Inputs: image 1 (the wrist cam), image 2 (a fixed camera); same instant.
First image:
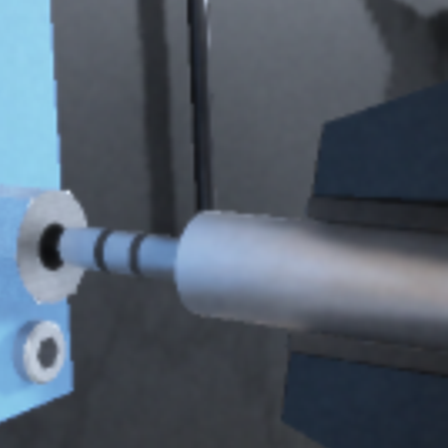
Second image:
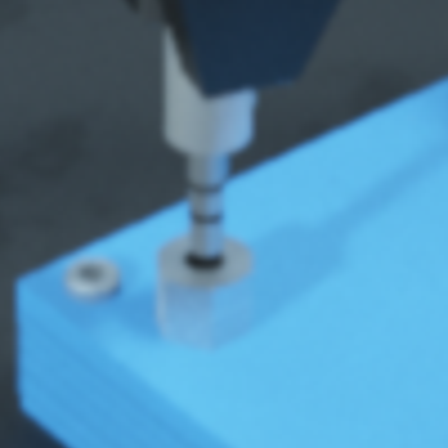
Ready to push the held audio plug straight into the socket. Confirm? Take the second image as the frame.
Yes. It's lined up and straight, so slide it straight in.
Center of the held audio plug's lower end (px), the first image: (67, 245)
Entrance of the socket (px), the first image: (53, 247)
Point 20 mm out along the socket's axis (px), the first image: (253, 271)
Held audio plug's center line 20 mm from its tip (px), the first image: (269, 271)
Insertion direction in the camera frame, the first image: [-0.84, -0.18, 0.51]
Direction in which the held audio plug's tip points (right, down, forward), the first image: [-0.84, -0.19, 0.51]
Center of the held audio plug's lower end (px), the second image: (205, 249)
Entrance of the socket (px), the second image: (204, 260)
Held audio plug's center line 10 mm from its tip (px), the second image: (207, 165)
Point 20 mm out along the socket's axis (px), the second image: (207, 90)
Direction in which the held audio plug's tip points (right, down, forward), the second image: [0.06, 0.82, 0.57]
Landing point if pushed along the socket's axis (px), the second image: (205, 261)
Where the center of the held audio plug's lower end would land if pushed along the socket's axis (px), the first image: (53, 243)
